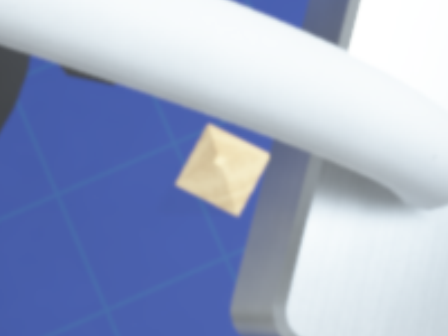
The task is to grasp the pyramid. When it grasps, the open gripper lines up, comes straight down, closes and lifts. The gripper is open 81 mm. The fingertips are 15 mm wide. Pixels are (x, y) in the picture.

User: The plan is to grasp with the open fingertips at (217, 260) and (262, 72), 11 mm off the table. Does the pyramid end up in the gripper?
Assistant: No.
